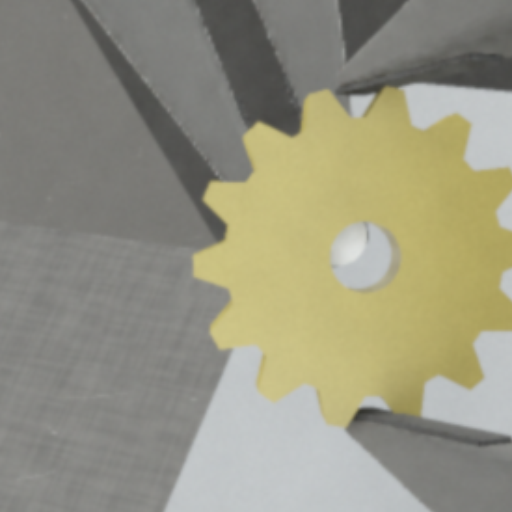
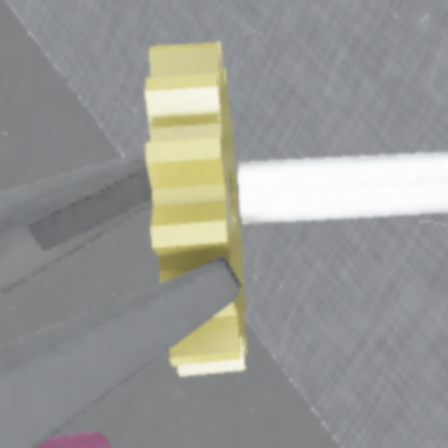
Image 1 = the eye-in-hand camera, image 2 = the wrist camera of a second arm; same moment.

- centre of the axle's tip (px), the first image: (337, 235)
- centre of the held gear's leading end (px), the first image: (357, 254)
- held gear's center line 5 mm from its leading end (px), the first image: (362, 256)
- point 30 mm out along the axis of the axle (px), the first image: (355, 236)
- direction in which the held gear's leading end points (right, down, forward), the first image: [-0.07, -0.01, 1.00]
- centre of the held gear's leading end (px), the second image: (232, 204)
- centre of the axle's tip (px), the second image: (240, 193)
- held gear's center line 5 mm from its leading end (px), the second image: (194, 207)
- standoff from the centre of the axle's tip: 1.1 mm
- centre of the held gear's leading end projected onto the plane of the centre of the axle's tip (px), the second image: (240, 204)
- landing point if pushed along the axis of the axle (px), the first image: (356, 254)
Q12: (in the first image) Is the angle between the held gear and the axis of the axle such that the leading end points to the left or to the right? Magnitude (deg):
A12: 2° left
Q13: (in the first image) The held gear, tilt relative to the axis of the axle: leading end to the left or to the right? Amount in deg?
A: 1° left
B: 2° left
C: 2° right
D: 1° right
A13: B
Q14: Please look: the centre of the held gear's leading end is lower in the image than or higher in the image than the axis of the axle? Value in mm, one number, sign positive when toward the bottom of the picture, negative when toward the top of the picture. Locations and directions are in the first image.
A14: 2.5
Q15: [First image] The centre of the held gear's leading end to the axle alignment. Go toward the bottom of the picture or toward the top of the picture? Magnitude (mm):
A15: 2.5 mm up
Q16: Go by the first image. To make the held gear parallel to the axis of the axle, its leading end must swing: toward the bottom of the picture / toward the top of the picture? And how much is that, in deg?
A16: 1° down
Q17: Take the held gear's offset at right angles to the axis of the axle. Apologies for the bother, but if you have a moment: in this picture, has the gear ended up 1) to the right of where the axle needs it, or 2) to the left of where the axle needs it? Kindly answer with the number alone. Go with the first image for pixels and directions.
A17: 1
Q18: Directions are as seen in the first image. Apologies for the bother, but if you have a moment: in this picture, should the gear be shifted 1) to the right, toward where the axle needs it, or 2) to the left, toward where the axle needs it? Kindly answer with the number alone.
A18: 2
